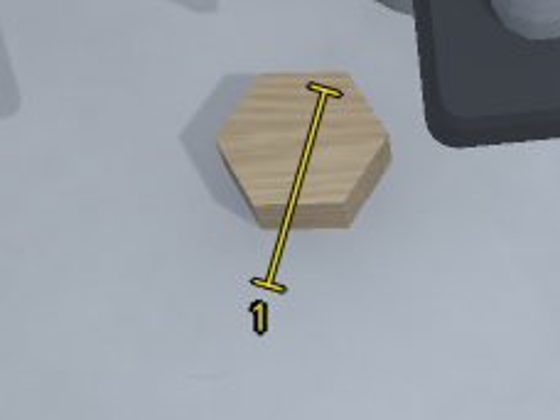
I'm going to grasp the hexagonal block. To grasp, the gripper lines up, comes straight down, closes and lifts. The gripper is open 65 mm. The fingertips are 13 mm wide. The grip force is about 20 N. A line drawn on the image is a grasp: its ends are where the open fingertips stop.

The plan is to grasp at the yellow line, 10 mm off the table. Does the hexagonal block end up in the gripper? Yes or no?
No
